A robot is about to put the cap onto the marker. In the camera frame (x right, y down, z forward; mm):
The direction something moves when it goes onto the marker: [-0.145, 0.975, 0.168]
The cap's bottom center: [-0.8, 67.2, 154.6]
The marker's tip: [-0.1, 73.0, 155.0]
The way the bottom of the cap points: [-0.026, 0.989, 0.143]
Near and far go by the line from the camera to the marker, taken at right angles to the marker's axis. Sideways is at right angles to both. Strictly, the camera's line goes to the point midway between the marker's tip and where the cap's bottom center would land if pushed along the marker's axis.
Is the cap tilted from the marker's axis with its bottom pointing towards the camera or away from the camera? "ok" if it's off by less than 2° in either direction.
ok
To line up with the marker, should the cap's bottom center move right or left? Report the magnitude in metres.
Right, 0.0017 m
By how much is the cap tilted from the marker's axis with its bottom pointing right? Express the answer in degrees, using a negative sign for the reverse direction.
+7
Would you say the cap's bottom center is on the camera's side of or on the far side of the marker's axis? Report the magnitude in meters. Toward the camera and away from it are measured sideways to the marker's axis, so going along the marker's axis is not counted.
Far side, 0.0005 m
